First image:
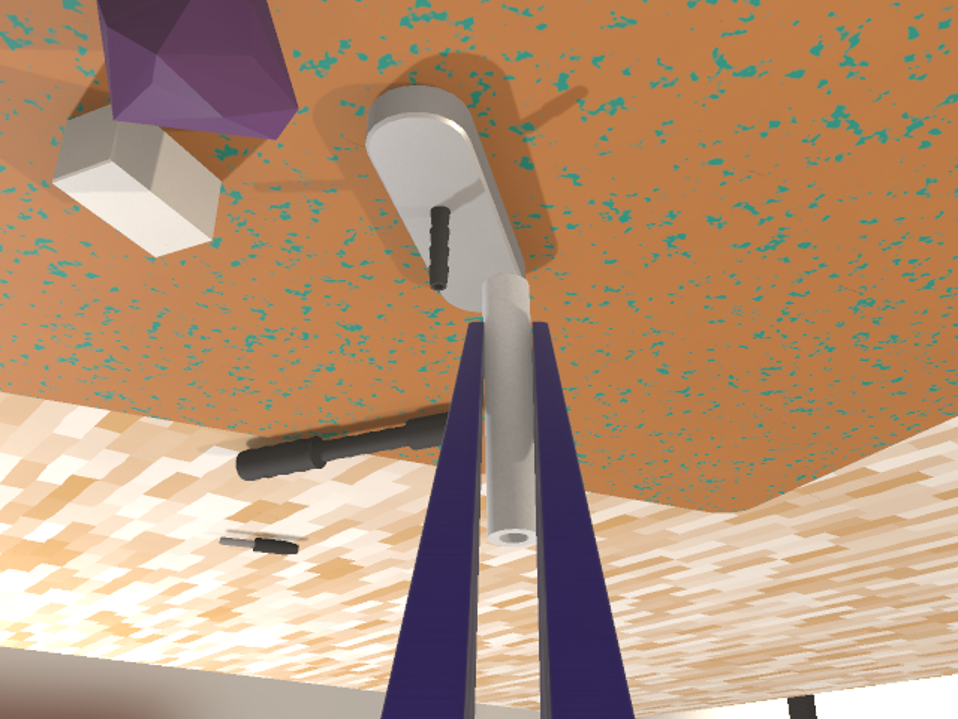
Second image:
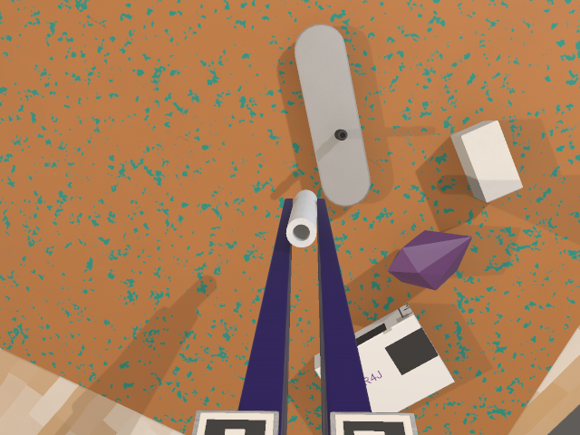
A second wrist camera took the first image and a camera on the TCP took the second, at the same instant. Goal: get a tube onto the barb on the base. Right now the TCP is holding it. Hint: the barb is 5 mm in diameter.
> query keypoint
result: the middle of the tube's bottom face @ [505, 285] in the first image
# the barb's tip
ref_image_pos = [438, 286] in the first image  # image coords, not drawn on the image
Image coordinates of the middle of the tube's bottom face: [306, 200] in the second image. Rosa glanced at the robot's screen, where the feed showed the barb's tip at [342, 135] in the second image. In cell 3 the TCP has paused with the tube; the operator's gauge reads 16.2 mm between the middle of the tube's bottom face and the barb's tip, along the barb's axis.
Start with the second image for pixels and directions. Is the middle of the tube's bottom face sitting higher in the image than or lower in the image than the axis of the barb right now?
Lower
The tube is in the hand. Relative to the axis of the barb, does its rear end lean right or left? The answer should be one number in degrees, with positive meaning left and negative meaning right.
1.1
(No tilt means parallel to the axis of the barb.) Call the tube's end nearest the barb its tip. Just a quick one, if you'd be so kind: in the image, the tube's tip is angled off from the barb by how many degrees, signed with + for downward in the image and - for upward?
-2.2°
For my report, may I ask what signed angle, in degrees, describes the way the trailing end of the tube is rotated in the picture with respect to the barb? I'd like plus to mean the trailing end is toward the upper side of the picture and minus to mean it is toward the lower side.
-2.2°
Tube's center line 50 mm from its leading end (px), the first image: [513, 516]
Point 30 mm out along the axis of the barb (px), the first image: [435, 401]
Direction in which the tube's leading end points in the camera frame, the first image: [-0.01, -0.87, 0.49]
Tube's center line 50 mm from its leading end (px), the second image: [301, 229]
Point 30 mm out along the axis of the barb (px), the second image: [347, 136]
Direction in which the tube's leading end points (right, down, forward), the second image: [0.06, -0.22, 0.97]
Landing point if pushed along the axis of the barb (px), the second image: [306, 195]
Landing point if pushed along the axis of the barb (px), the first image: [505, 220]
